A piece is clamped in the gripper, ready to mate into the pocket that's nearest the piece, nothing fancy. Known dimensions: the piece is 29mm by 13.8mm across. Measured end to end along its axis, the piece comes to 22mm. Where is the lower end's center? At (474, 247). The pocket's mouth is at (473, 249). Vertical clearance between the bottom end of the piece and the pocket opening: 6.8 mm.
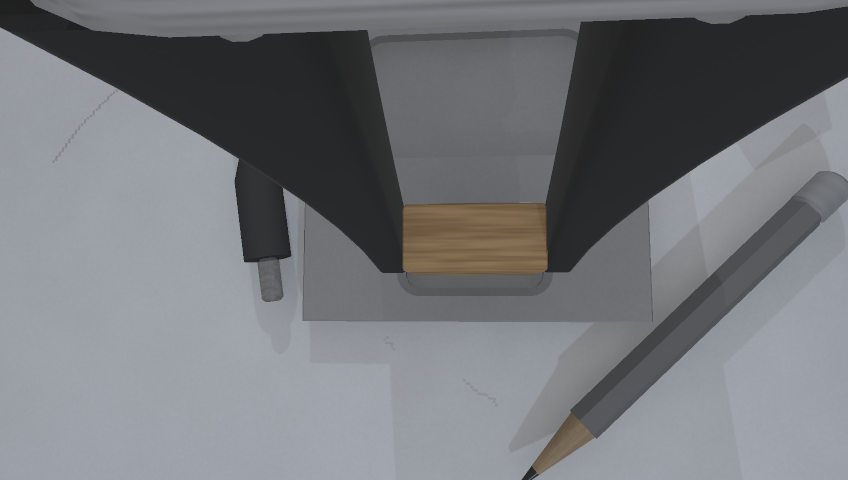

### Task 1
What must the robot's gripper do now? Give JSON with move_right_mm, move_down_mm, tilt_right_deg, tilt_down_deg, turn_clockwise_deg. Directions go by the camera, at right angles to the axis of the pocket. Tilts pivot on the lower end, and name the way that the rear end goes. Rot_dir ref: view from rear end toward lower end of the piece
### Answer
{"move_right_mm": -0.1, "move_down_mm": -0.1, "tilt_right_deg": 0, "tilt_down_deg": 0, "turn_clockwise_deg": 0}
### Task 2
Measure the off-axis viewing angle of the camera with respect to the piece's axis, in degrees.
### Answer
5°
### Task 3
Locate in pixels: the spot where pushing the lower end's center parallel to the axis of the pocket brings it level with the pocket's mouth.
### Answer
(474, 249)
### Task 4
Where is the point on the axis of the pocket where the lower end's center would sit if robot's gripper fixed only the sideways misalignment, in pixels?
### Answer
(473, 246)
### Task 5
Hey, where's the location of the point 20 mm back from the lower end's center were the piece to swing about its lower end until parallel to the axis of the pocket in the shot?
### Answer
(474, 238)
